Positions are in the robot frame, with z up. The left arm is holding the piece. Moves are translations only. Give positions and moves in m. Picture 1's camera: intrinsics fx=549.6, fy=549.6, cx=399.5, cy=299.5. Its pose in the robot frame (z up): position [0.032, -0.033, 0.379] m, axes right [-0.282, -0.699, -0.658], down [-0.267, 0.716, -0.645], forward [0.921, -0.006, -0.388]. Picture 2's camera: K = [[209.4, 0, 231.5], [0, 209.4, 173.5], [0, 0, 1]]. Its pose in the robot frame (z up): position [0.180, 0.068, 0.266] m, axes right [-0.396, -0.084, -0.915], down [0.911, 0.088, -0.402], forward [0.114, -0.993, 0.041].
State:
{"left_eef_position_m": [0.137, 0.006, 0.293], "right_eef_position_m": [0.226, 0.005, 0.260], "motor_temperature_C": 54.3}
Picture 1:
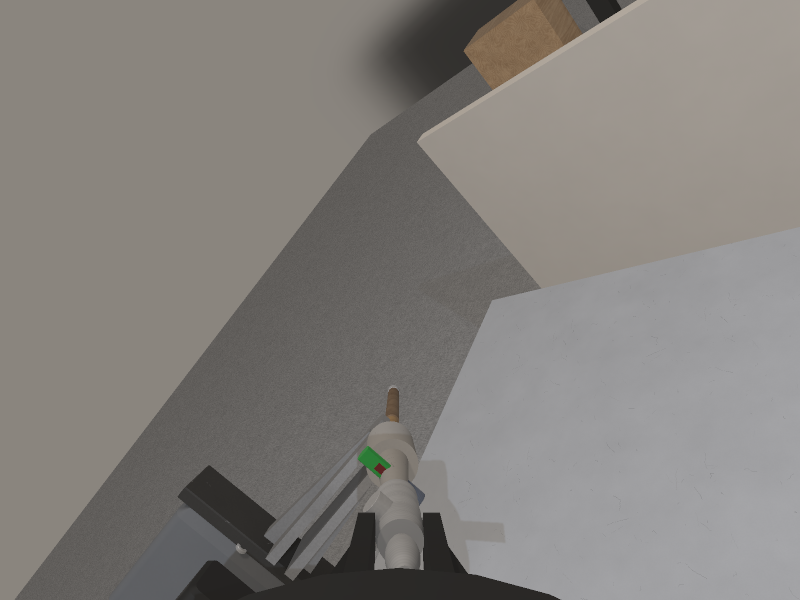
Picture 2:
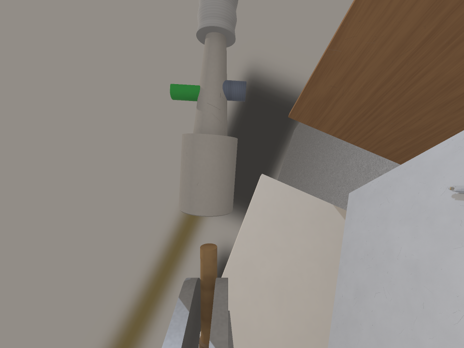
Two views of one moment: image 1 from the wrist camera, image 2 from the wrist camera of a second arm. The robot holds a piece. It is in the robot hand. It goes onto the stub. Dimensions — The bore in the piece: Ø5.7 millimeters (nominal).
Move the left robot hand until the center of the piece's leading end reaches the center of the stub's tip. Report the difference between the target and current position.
[0.010, 0.001, -0.005]
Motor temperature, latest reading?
54.3 C
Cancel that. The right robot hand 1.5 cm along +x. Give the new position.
[0.241, 0.005, 0.260]
